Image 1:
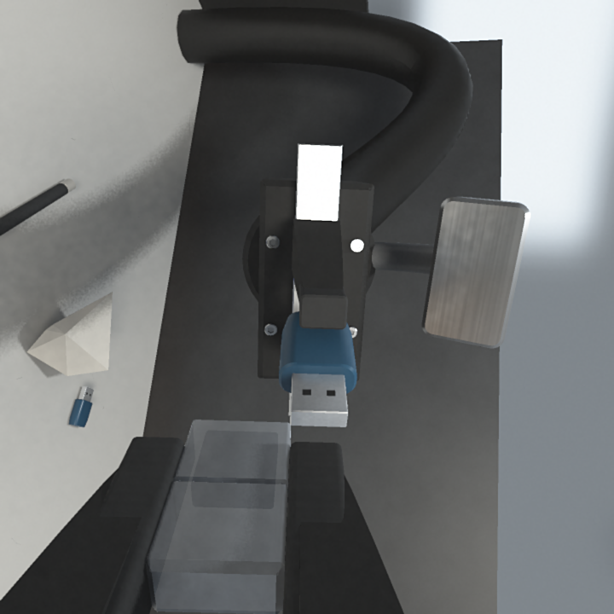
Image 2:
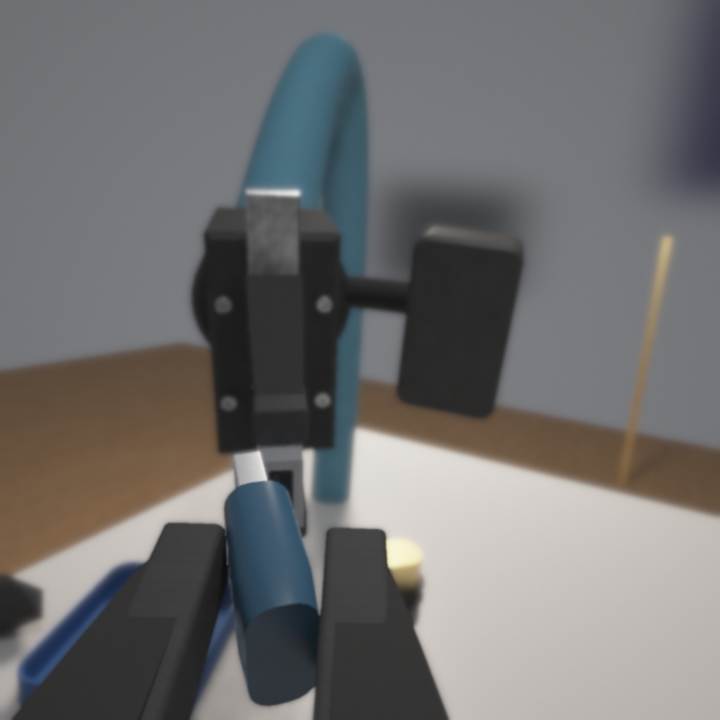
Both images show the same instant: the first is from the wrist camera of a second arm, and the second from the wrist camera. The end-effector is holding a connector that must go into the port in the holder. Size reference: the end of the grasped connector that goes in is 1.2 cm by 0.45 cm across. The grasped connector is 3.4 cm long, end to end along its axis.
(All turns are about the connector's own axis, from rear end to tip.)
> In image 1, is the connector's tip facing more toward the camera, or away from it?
toward
